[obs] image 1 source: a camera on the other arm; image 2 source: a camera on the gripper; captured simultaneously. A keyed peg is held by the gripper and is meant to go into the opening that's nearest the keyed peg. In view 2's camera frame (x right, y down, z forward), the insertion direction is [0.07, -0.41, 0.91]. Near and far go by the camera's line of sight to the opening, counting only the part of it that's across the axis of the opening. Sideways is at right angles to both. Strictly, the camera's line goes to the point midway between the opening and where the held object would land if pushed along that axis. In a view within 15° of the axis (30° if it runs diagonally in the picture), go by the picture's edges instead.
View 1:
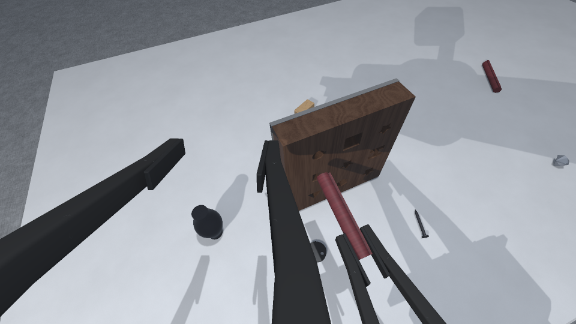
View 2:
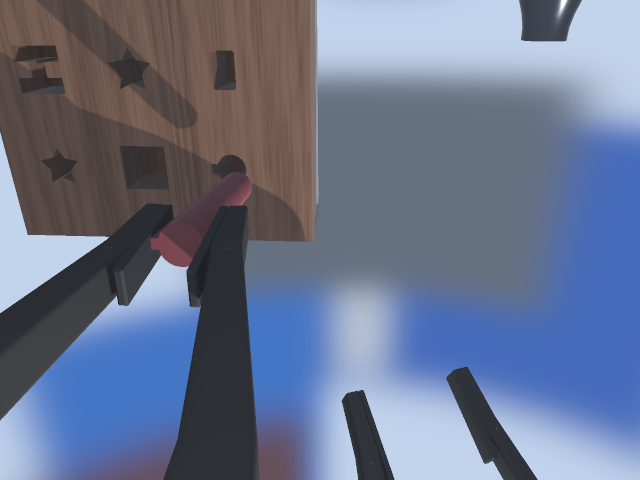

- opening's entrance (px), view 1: (318, 155)
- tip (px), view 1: (322, 175)
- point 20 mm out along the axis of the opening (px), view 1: (328, 171)
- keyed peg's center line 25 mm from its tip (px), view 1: (335, 201)
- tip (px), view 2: (237, 186)
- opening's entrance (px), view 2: (231, 169)
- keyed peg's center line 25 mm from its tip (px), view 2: (223, 201)
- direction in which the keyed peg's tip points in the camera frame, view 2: [0.03, -0.29, 0.96]
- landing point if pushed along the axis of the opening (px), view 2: (248, 170)
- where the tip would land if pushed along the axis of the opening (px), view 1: (311, 157)
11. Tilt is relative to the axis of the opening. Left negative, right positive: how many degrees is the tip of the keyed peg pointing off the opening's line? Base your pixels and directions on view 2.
-2°
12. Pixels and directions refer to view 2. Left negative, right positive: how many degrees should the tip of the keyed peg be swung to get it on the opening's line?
2°
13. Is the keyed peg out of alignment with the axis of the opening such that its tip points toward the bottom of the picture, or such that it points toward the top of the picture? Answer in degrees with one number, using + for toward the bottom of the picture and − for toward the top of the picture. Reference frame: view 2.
7
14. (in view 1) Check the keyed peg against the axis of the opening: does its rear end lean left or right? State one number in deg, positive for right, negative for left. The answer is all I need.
-5
